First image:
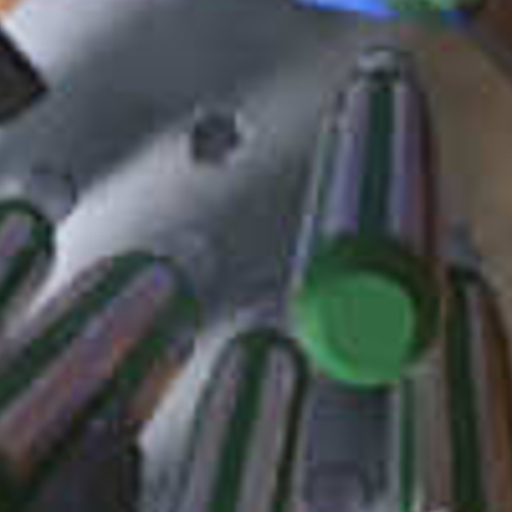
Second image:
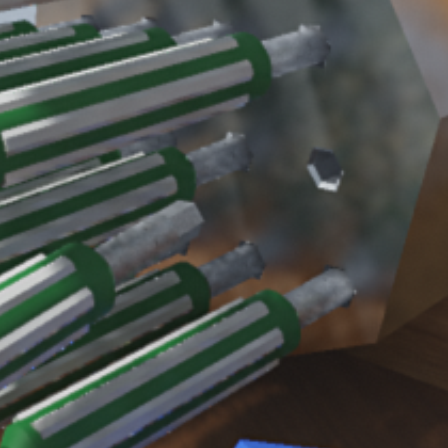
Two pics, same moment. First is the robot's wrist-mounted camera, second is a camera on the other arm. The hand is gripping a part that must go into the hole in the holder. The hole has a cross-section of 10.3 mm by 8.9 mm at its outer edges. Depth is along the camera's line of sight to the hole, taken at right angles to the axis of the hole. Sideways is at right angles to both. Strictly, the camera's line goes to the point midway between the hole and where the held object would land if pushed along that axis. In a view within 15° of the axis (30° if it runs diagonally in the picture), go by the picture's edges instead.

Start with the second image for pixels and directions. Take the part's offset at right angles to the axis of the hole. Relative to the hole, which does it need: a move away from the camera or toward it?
toward
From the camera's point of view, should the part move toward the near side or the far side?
Toward the near side.
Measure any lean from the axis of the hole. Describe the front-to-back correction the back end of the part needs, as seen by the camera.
Leaning away from the camera
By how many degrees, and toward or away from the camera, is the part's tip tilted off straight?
9 degrees, away from the camera.
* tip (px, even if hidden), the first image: (186, 260)
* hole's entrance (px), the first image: (214, 137)
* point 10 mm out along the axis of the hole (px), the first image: (206, 155)
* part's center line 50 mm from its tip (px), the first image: (106, 351)
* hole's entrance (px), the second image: (324, 168)
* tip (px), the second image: (189, 216)
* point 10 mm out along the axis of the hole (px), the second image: (299, 179)
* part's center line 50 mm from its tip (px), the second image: (31, 313)
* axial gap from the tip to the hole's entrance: 43 mm
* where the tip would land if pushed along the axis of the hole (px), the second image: (309, 165)
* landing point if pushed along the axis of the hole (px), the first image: (224, 166)
